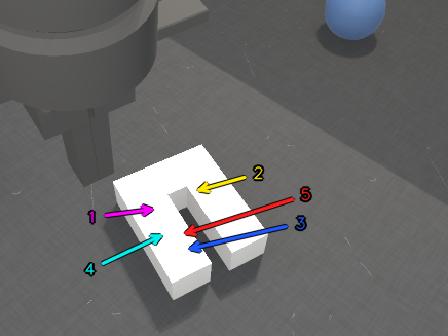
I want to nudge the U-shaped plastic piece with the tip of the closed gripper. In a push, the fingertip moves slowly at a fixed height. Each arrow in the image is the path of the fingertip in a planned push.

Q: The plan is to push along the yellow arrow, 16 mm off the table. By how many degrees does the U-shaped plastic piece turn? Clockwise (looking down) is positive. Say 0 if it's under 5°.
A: -10
